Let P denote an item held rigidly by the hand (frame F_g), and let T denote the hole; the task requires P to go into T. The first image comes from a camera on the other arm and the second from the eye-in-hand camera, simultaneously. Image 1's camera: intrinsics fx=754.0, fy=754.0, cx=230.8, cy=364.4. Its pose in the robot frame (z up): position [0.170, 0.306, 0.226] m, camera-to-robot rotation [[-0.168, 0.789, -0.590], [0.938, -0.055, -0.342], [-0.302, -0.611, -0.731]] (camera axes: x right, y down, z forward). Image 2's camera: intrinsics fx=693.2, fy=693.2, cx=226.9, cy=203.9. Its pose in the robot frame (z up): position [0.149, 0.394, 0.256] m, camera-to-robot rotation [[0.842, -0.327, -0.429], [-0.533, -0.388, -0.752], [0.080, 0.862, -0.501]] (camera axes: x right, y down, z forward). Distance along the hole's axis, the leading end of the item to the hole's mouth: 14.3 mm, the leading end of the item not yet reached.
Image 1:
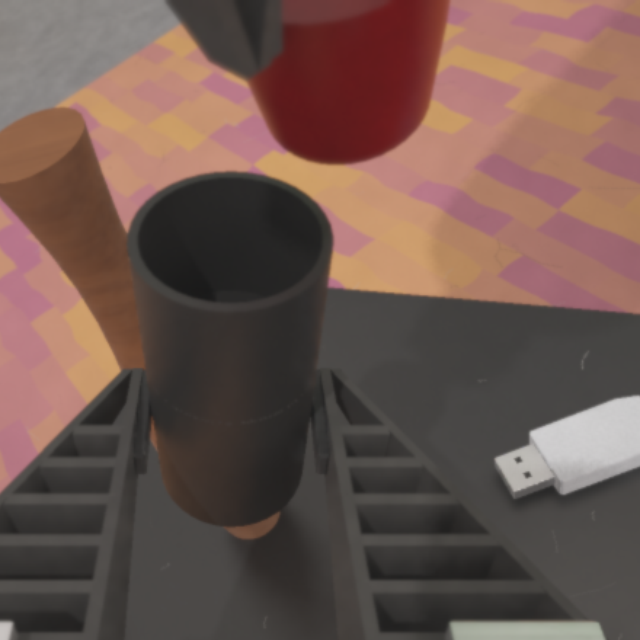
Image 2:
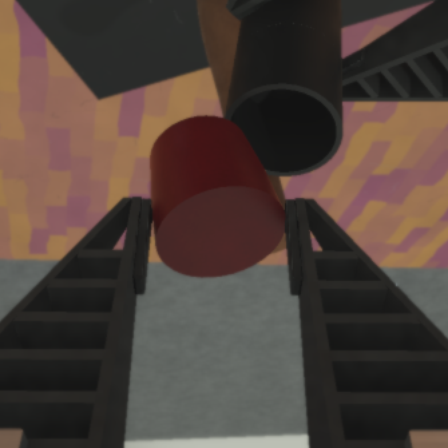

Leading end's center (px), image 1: (345, 97)
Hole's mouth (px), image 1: (230, 235)
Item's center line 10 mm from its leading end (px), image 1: (338, 35)
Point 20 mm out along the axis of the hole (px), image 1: (229, 102)
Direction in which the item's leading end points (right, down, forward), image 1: [0.22, 0.41, 0.89]
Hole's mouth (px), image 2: (282, 132)
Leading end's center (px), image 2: (199, 154)
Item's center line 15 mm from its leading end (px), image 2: (212, 203)
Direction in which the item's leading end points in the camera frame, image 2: [-0.21, -0.70, 0.68]
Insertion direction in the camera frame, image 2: [0.11, -0.72, 0.69]
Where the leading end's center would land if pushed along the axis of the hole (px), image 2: (207, 113)
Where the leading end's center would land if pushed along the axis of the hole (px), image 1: (334, 187)
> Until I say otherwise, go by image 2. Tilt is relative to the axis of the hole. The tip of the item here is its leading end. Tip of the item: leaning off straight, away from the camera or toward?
Away
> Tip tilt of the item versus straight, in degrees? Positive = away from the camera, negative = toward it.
+2°
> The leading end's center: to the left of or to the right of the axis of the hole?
Left
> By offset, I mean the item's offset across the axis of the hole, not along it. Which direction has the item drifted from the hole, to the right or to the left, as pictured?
It has drifted to the left.
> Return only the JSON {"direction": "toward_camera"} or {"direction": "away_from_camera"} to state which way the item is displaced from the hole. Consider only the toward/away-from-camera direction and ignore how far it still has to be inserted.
{"direction": "toward_camera"}
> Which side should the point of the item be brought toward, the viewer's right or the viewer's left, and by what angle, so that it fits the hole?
The viewer's right, 18°
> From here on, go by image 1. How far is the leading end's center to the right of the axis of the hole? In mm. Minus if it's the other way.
+14.0
